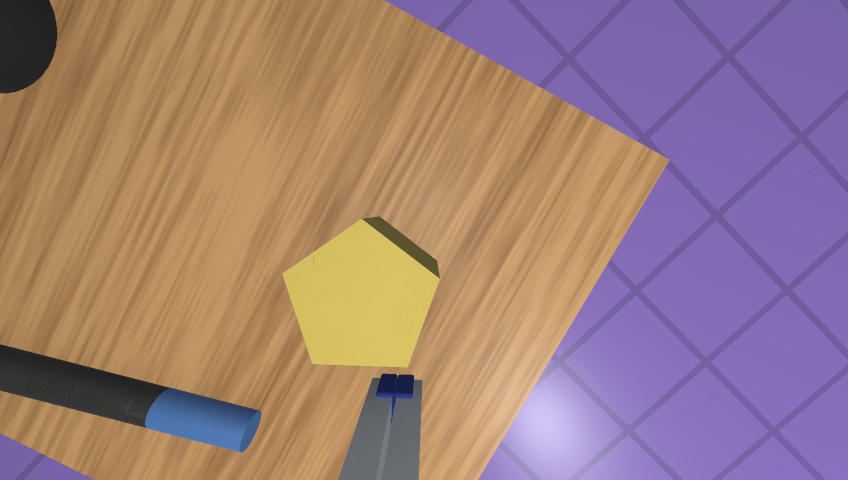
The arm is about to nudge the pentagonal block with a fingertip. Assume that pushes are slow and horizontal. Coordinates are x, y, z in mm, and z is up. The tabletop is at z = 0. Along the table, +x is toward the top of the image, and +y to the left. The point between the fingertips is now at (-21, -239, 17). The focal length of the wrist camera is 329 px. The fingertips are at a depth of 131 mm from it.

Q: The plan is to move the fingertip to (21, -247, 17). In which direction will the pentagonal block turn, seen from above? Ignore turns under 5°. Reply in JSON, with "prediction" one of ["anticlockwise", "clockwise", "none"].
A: {"prediction": "anticlockwise"}

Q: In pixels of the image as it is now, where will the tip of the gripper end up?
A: (415, 294)

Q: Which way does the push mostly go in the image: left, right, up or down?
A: up

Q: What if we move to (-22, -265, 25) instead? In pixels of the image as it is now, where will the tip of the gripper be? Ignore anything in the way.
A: (464, 413)
